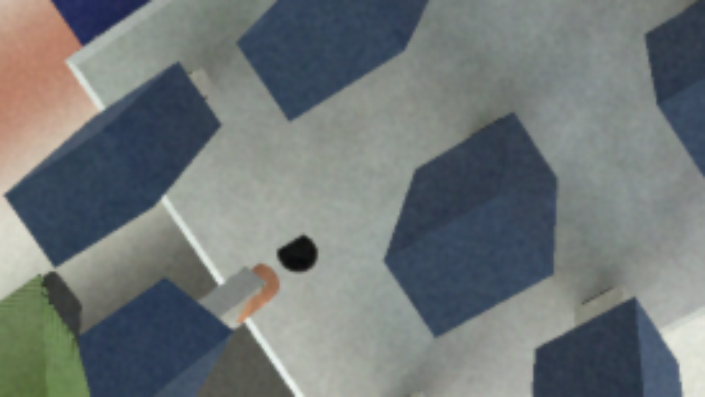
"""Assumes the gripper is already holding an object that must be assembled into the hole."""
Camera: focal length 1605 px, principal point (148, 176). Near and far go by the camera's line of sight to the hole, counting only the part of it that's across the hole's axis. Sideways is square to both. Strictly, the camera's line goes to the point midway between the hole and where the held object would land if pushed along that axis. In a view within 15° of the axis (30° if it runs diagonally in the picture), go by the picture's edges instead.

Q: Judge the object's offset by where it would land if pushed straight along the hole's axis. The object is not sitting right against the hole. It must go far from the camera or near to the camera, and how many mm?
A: Far from the camera, by 4.6 mm.
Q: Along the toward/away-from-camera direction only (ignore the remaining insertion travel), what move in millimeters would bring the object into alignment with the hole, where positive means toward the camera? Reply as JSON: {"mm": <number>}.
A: {"mm": -4.6}
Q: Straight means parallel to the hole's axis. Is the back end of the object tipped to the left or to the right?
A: left
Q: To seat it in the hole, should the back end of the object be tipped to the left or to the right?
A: right
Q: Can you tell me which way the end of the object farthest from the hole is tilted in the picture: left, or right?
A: Left
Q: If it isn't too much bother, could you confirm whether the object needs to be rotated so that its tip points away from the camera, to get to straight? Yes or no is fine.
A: Yes
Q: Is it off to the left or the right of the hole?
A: left
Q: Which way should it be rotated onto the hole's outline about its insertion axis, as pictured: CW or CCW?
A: CW
